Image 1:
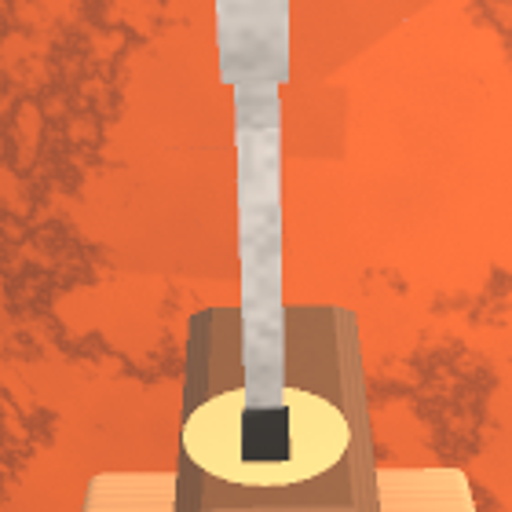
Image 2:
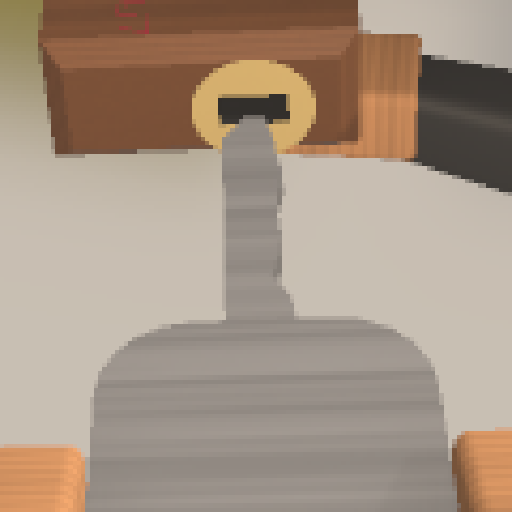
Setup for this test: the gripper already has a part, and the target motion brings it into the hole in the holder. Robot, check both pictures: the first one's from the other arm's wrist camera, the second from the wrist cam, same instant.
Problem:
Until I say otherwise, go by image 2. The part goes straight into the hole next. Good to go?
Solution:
Yes. It's lined up and straight, so slide it straight in.
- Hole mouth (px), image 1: [265, 433]
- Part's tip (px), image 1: [264, 400]
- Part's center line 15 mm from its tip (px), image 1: [260, 216]
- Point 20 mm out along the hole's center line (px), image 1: [259, 188]
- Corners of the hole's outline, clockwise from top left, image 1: [242, 406], [288, 406], [290, 462], [241, 462]
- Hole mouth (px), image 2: [253, 109]
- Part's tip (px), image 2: [254, 128]
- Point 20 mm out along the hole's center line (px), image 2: [259, 249]
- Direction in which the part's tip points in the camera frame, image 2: [0.00, -0.64, 0.77]
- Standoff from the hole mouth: 2.9 mm
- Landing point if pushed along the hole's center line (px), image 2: [253, 109]
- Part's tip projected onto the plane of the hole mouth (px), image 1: [265, 433]
